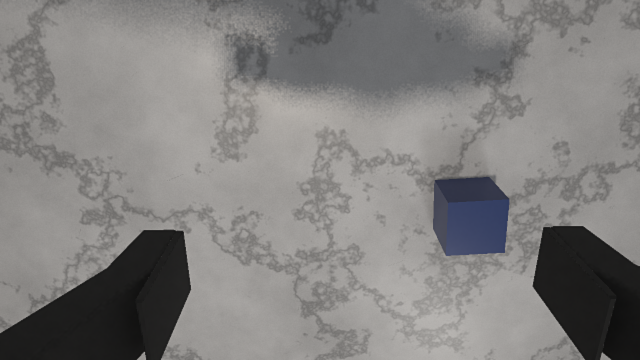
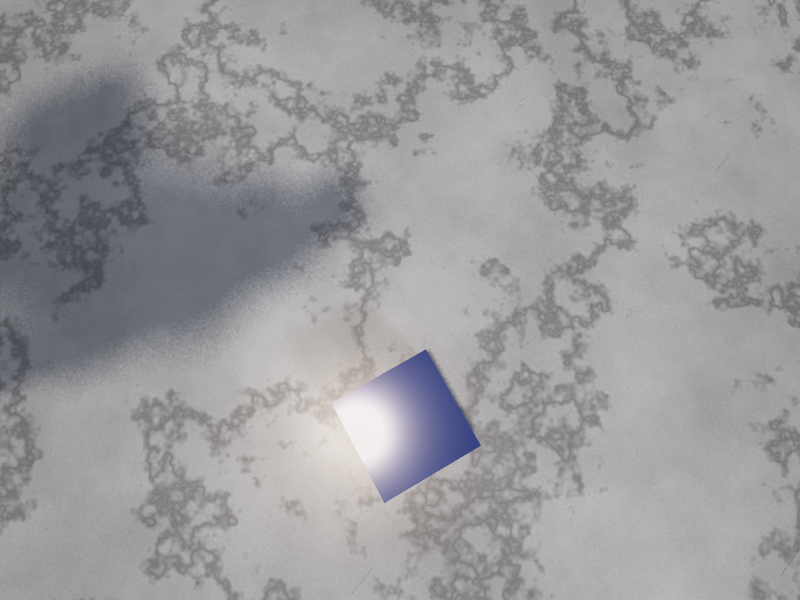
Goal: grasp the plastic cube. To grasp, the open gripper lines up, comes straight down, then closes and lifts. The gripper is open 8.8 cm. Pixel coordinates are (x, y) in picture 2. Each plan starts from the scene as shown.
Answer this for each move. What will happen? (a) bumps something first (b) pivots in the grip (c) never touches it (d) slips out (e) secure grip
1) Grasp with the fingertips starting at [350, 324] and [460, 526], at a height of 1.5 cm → e
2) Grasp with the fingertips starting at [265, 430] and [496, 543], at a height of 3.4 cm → d
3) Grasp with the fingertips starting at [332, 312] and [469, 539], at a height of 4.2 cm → c
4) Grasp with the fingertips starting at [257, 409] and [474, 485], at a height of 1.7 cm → d
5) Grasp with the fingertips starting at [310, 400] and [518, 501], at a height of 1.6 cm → e
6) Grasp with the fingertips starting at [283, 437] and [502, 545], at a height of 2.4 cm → d
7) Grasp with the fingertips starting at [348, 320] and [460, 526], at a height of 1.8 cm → e
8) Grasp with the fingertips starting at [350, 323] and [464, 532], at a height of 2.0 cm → e
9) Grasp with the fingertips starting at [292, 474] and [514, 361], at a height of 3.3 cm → e
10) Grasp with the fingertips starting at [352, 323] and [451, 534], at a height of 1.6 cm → e
